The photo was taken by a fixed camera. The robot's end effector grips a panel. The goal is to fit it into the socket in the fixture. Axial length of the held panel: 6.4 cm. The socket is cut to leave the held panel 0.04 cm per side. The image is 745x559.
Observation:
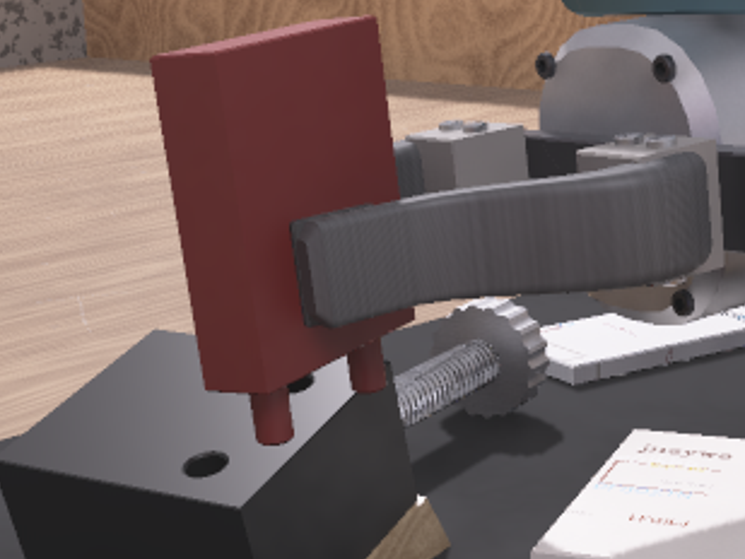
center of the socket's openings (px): [250, 422]
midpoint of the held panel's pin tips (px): [324, 414]
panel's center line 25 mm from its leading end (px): [303, 271]
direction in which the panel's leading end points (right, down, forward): [0.12, 0.95, 0.28]
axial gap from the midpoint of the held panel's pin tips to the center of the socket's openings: 5.0 mm
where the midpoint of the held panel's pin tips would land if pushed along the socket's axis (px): [330, 439]
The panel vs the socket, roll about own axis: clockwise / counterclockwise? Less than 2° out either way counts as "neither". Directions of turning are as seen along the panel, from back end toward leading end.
neither
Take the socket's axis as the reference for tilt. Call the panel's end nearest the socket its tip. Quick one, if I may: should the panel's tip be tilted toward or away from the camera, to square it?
Away
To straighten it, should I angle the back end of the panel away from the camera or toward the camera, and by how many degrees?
Toward the camera, 13 degrees
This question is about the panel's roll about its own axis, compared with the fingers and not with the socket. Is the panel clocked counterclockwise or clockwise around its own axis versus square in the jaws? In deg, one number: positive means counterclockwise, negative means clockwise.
25
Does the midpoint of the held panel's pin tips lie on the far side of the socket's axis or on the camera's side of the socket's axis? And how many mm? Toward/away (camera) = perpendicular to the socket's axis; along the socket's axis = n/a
12.1 mm to the camera's side
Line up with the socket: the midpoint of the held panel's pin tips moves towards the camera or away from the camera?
away
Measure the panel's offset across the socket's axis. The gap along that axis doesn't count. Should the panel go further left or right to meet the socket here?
left
